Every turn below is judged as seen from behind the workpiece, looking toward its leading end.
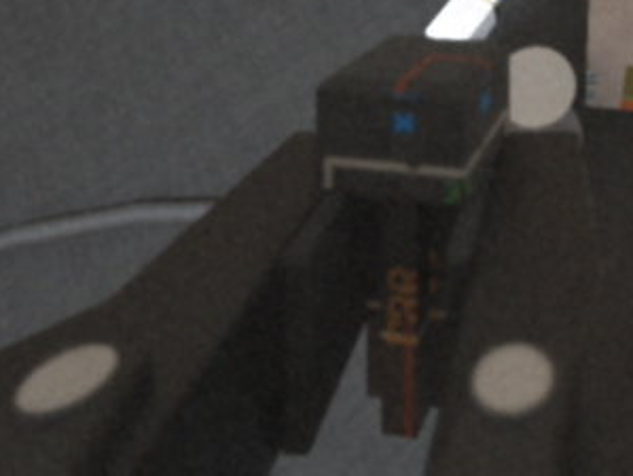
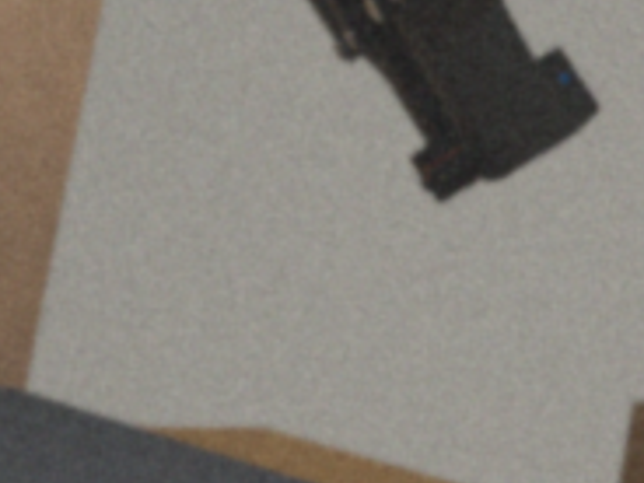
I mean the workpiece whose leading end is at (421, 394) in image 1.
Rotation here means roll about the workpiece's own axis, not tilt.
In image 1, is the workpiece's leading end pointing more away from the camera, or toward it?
Away
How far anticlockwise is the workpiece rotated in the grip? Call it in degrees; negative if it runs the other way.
-10
